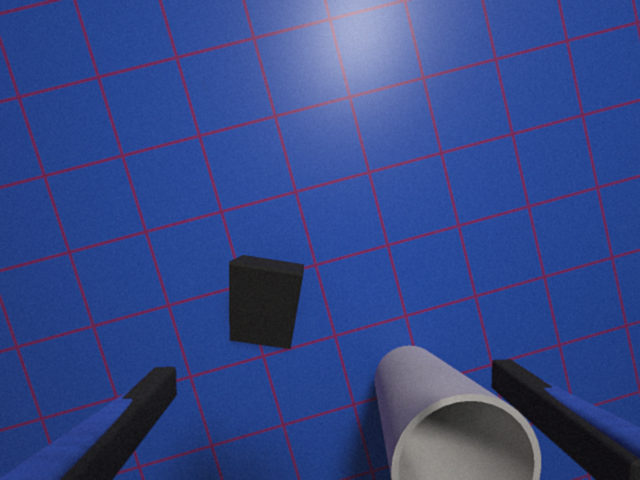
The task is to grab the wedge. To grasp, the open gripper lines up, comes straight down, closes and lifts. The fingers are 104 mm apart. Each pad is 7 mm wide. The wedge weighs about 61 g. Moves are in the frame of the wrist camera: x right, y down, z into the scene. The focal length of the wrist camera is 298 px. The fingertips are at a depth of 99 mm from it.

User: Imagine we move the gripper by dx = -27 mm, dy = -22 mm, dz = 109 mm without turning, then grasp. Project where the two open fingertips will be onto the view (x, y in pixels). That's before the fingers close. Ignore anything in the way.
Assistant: [213, 274] and [363, 273]

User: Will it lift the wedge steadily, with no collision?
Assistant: Yes
